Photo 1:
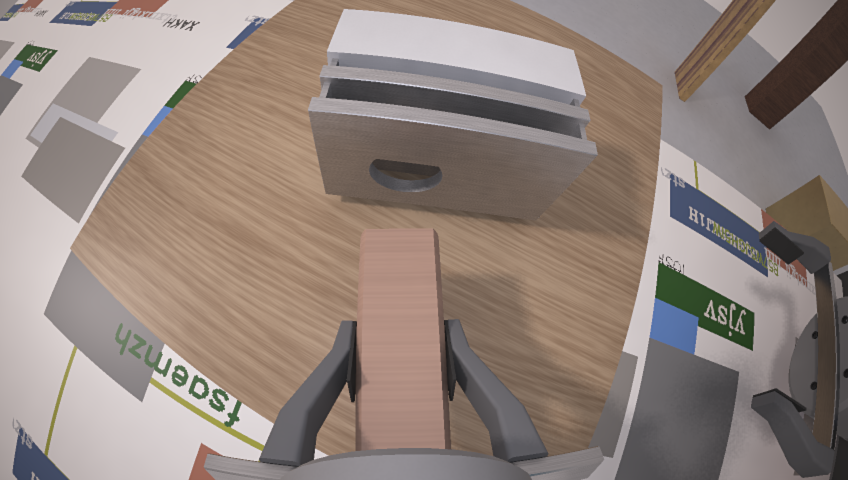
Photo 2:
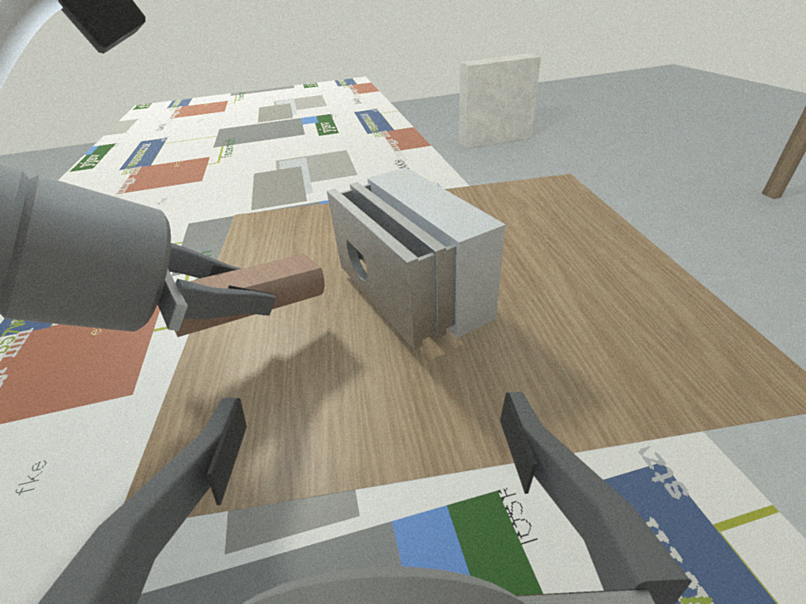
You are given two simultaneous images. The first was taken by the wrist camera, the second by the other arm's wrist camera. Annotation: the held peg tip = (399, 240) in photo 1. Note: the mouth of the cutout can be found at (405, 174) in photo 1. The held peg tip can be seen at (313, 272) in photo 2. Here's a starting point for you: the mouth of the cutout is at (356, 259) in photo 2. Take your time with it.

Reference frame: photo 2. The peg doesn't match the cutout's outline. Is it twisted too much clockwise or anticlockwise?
anticlockwise

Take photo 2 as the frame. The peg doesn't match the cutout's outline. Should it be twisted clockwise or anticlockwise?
clockwise

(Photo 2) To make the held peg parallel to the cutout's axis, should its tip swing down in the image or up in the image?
Up

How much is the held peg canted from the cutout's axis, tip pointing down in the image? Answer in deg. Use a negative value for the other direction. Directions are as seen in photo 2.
+5

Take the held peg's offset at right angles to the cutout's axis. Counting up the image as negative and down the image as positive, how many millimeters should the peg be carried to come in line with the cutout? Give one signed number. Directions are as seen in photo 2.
+1.3 mm

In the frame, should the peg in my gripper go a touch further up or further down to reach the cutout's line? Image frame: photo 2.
down

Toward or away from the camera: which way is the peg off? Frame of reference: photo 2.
Toward the camera

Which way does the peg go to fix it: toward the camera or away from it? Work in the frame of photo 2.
Away from the camera, 1.6 mm.

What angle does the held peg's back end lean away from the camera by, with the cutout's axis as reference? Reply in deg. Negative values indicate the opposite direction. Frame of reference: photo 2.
-10
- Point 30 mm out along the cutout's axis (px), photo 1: (399, 228)
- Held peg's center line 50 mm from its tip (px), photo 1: (400, 347)
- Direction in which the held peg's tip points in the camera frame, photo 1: [-0.04, -0.86, 0.50]
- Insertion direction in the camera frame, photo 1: [0.07, -0.93, 0.37]
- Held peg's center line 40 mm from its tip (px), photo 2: (262, 286)
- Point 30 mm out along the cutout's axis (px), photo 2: (322, 271)
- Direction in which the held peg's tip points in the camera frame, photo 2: [0.81, -0.28, 0.52]
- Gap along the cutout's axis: 36.8 mm
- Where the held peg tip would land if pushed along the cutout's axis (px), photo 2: (356, 257)
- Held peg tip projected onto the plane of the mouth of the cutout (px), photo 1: (407, 172)

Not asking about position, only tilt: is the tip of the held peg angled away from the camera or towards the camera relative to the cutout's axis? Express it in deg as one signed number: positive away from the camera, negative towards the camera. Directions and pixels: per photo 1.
+9
